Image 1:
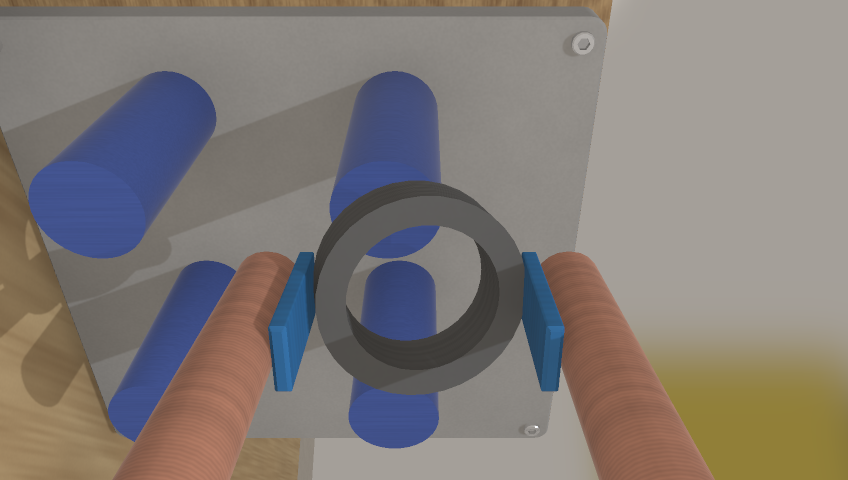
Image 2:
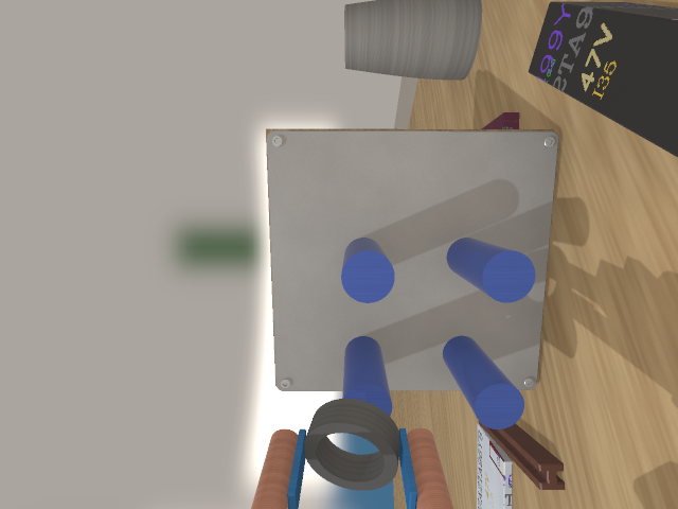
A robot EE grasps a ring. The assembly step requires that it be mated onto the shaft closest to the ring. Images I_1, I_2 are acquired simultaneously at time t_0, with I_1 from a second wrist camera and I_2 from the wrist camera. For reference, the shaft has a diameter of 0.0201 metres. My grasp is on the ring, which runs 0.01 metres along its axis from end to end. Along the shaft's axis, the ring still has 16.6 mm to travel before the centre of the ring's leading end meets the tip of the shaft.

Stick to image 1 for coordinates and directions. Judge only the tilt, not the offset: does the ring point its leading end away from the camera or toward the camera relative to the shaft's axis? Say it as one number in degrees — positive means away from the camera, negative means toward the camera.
15

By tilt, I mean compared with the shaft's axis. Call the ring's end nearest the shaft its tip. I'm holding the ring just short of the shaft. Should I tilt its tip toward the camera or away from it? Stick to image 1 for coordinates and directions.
Toward the camera.

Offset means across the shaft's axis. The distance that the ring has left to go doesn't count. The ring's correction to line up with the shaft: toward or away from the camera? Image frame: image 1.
Toward

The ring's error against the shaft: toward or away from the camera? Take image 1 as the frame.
Away

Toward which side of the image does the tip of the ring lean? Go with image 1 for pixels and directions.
Left
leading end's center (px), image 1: [412, 275]
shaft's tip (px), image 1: [386, 212]
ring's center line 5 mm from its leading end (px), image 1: [418, 287]
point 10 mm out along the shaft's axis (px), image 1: [383, 242]
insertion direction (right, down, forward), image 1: [0.00, -0.54, 0.84]
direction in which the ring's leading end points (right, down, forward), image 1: [-0.20, -0.31, 0.93]
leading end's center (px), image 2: [355, 431]
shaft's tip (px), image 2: [367, 407]
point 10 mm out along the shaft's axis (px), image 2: [368, 424]
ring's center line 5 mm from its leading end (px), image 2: [352, 444]
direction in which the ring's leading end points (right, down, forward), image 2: [0.19, -0.38, 0.90]
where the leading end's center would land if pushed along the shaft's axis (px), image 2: [354, 402]
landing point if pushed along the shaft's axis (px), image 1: [413, 221]

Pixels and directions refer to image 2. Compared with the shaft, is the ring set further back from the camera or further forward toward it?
Further forward

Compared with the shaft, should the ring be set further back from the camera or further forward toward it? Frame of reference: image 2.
Further back
